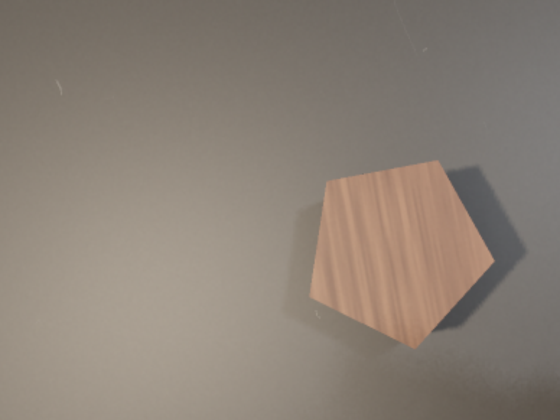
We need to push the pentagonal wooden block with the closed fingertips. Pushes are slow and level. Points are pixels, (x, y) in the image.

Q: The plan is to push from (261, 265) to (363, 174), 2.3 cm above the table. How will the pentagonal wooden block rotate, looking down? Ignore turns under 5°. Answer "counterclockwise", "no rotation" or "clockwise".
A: clockwise
